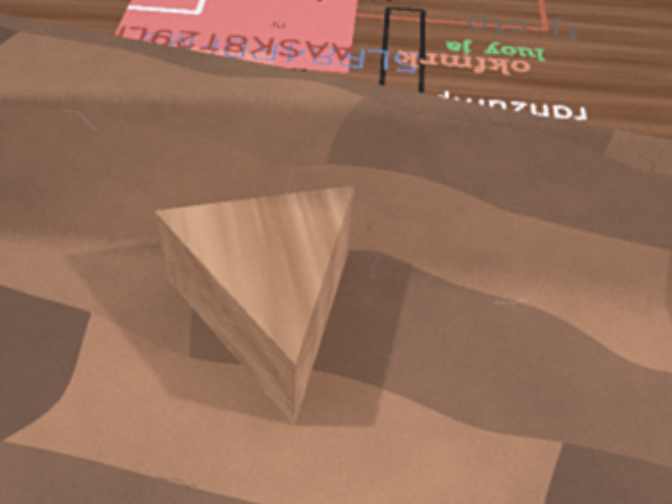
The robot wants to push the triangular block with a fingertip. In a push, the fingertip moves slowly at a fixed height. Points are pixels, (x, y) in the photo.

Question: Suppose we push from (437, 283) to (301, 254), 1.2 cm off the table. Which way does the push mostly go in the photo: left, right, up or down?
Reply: left

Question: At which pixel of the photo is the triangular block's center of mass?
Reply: (268, 283)

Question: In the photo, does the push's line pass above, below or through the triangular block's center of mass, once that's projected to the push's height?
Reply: Above it

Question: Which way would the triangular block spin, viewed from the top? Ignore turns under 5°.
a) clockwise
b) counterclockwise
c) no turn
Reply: b
